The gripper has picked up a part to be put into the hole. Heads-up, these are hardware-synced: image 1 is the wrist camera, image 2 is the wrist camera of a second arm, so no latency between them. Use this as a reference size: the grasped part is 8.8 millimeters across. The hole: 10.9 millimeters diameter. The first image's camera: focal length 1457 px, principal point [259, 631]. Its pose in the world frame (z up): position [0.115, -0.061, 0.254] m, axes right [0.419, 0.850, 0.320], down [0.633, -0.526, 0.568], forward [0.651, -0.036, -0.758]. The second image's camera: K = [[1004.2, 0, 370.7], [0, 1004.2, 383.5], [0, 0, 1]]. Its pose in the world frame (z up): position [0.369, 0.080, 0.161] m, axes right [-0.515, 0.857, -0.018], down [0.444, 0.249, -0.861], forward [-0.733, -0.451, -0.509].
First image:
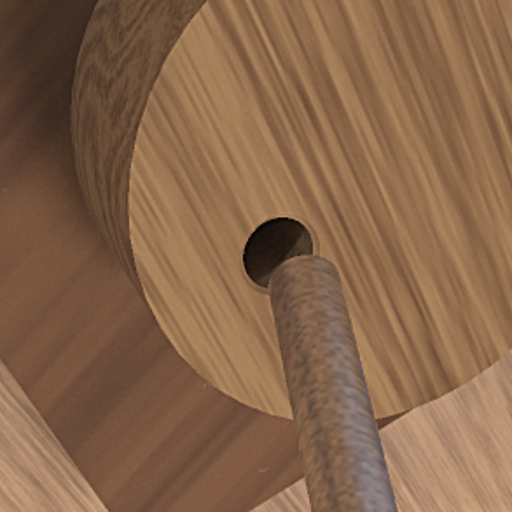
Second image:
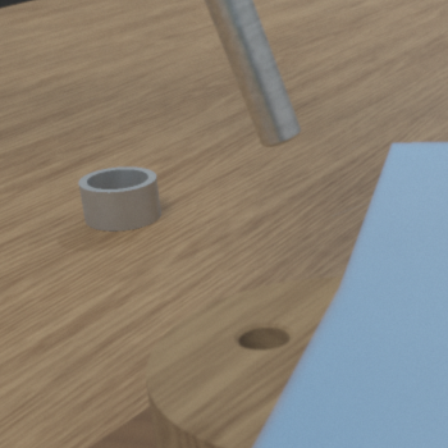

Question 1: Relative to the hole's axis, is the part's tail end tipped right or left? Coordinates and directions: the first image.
left

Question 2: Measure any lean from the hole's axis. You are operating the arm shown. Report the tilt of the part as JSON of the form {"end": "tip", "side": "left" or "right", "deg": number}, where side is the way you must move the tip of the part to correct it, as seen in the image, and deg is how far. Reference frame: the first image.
{"end": "tip", "side": "left", "deg": 11}

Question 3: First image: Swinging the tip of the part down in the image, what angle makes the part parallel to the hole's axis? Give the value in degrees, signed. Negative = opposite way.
14

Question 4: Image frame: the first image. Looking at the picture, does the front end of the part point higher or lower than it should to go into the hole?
higher

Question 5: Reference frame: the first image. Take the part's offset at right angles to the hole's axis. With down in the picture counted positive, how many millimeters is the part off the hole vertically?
-13 mm
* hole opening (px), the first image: [280, 255]
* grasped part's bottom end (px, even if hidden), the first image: [303, 282]
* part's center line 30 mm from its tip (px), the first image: [342, 455]
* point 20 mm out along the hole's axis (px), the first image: [328, 310]
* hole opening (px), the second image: [263, 335]
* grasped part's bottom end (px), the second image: [282, 139]
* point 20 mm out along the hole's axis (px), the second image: [256, 248]
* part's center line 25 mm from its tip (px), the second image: [235, 18]
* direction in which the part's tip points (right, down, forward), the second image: [0.32, 0.83, 0.45]
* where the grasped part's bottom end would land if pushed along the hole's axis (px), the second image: [292, 303]
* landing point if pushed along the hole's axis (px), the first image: [211, 178]

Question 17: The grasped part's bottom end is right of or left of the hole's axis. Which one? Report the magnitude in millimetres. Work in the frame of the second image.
right, 7 mm

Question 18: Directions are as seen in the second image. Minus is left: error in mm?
7 mm

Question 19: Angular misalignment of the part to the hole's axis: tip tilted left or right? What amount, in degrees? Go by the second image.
right, 17°

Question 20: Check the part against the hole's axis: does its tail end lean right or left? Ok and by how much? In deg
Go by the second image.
left, 17°

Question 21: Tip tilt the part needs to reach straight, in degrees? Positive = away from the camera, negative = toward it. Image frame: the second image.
+4°

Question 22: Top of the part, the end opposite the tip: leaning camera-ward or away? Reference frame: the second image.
Away
